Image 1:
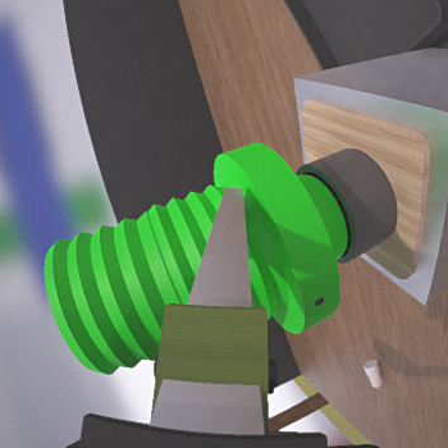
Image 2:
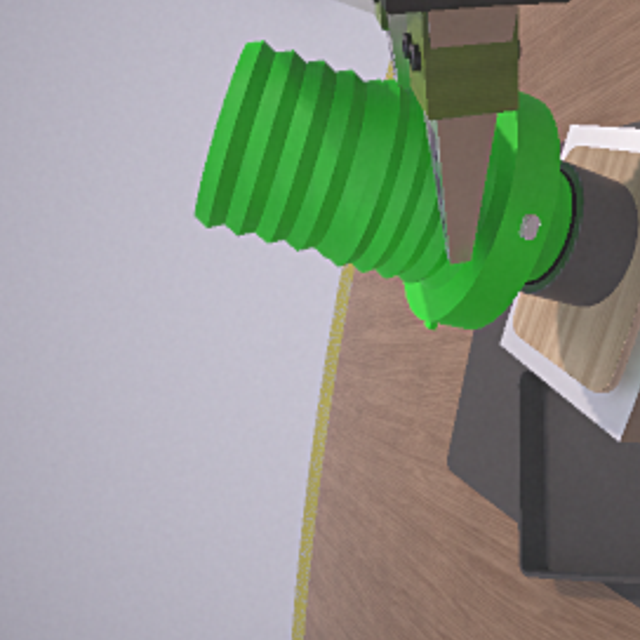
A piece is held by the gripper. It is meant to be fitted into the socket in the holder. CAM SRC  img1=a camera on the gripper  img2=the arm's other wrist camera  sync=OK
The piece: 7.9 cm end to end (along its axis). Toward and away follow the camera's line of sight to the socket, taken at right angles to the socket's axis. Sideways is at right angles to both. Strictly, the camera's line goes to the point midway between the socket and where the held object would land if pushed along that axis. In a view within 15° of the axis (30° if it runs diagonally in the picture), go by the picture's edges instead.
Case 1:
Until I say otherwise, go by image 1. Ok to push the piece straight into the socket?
Yes. It's lined up and straight, so push it straight in.
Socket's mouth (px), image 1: (321, 215)
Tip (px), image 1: (319, 216)
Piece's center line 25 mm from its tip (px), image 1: (249, 248)
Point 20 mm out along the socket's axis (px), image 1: (266, 240)
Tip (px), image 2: (538, 225)
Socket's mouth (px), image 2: (540, 225)
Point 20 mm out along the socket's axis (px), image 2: (470, 204)
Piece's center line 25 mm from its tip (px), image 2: (448, 197)
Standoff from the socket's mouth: 0.7 mm
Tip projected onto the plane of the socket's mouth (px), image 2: (540, 225)
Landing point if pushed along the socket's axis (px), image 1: (321, 215)
